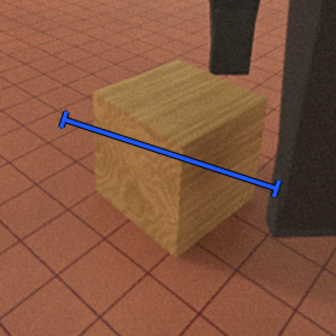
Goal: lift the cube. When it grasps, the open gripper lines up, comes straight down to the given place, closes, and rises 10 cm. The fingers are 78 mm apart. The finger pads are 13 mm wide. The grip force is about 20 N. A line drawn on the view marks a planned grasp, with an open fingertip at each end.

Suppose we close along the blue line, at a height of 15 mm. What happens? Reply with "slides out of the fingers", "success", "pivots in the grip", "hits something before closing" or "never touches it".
success
